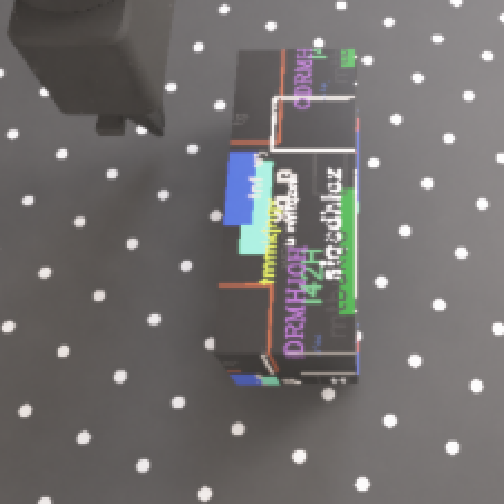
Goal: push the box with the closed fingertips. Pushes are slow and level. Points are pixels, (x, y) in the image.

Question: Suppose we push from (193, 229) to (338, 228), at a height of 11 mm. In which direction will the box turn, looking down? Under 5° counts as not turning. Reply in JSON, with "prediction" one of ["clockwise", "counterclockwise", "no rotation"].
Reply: {"prediction": "no rotation"}
